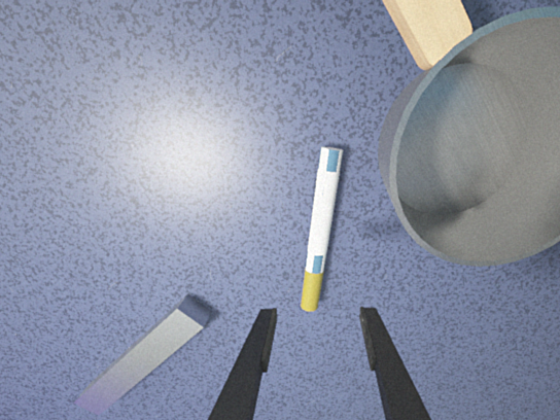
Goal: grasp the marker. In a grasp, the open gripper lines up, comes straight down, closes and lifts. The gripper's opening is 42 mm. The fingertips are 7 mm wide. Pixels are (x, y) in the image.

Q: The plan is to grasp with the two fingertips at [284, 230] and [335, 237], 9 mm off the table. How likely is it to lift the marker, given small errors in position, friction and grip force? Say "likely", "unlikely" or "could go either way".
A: could go either way
